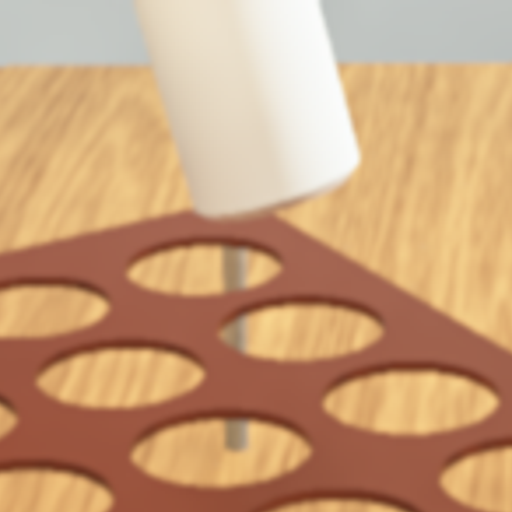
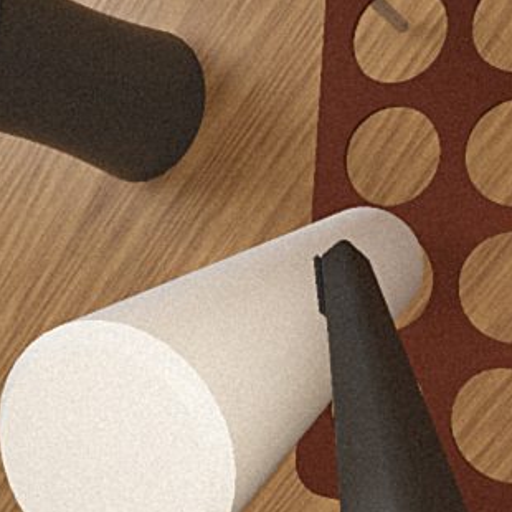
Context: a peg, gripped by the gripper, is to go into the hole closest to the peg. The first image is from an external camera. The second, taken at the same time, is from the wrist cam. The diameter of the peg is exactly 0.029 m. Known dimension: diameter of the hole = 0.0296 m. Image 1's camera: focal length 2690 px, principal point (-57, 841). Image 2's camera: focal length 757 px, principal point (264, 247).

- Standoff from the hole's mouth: 26.8 mm
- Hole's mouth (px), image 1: (301, 326)
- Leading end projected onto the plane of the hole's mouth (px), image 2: (403, 269)
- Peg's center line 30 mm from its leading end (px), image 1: (230, 22)
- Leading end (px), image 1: (278, 194)
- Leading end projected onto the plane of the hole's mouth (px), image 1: (279, 339)
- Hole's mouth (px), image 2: (382, 279)
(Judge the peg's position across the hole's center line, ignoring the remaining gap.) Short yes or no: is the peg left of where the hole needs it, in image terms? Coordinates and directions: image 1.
Yes
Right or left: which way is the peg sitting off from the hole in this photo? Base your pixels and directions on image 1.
left
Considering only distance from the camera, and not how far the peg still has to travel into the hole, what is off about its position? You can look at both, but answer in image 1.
It is too close to the camera
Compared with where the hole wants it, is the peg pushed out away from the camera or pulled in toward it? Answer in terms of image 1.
Pulled in
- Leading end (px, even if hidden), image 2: (367, 263)
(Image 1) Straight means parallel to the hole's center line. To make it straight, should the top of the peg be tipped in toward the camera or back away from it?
It should be tipped 6 degrees in toward the camera.
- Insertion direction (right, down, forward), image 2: [0.51, 0.08, 0.86]
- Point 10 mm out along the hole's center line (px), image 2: (369, 278)
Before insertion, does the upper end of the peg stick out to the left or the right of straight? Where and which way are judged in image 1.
left
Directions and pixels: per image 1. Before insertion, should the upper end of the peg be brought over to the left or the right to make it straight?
right
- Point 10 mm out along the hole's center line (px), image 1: (300, 273)
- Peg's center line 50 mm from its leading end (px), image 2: (308, 306)
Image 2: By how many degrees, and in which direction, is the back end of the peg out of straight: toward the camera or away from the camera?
11°, toward the camera
